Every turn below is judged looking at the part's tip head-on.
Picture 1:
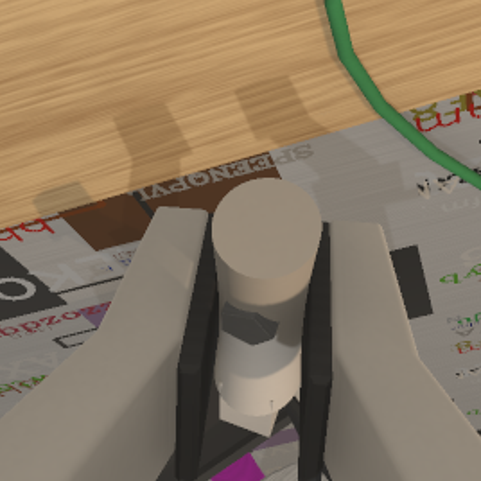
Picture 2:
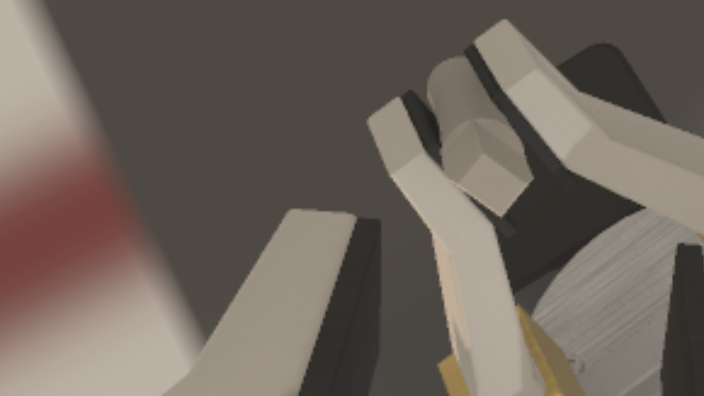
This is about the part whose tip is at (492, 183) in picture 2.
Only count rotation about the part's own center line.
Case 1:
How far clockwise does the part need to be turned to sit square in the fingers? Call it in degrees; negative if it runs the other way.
15
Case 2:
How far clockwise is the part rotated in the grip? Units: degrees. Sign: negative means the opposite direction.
-15
